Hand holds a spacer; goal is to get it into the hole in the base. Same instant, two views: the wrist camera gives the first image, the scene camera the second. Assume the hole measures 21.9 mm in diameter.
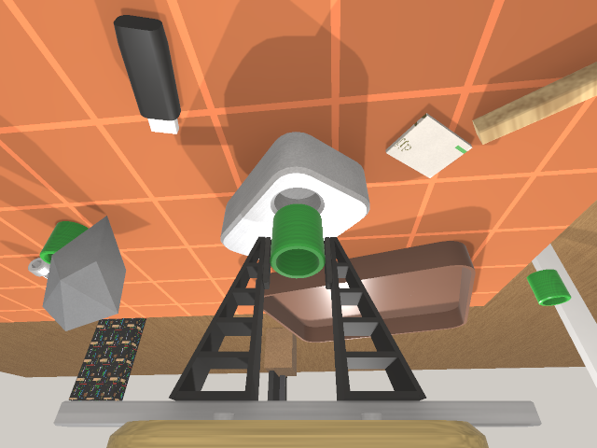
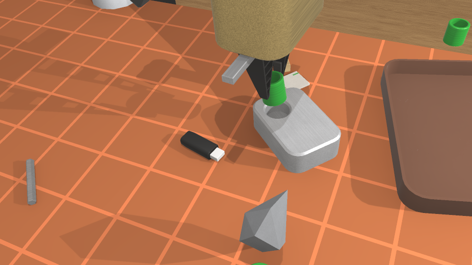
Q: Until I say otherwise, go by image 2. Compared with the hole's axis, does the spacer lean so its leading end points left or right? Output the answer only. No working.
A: right

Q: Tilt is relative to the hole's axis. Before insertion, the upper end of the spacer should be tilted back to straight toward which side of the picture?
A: Right

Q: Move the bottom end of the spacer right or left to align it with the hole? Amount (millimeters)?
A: right, 2.5 mm

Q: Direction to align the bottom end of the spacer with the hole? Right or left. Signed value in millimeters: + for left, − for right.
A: -2.5

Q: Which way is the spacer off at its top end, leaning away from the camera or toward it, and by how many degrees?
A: Away from the camera, 4.0°

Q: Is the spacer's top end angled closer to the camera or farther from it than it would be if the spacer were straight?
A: It's angled farther from the camera.

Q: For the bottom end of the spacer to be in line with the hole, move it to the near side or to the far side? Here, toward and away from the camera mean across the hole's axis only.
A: near side

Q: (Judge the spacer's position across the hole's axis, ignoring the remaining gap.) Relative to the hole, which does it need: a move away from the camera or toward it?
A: toward
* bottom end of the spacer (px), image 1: (297, 222)
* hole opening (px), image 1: (297, 206)
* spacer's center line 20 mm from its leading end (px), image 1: (297, 258)
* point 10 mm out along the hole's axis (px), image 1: (297, 223)
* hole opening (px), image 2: (277, 108)
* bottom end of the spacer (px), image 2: (274, 98)
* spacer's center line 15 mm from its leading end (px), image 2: (272, 84)
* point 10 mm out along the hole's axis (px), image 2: (277, 100)
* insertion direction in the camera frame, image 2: [0.07, 0.68, 0.73]
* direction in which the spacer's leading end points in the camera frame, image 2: [0.21, 0.72, 0.66]
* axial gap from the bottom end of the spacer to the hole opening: 11.4 mm
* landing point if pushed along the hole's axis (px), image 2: (274, 107)
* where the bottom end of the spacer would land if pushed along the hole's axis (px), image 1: (297, 202)

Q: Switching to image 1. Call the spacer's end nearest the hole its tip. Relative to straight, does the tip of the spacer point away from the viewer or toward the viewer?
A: away

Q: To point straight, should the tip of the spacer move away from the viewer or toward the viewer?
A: toward
